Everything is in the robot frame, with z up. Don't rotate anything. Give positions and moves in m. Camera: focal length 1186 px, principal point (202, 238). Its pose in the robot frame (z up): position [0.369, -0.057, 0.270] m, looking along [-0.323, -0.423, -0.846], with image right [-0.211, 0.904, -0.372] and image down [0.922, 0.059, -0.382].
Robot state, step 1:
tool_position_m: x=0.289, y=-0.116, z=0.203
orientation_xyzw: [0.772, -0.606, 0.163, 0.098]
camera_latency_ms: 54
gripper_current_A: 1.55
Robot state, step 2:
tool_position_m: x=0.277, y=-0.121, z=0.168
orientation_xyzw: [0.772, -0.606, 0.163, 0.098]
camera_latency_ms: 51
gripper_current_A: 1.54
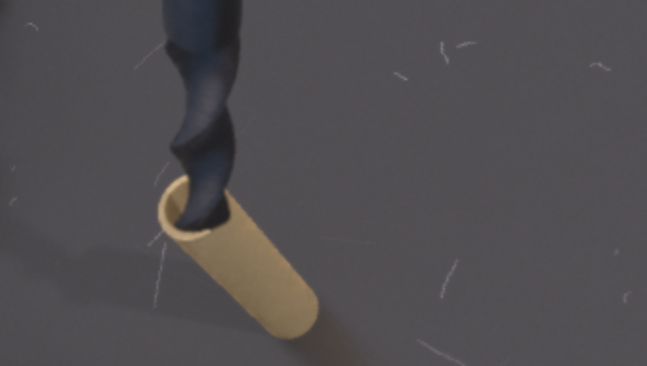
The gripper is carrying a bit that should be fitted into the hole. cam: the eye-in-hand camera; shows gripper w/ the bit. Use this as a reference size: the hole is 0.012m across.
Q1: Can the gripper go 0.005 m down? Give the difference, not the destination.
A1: x=0.000, y=0.000, z=-0.005
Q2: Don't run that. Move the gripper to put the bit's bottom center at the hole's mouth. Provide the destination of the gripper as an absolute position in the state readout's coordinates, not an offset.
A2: x=0.271, y=-0.129, z=0.160
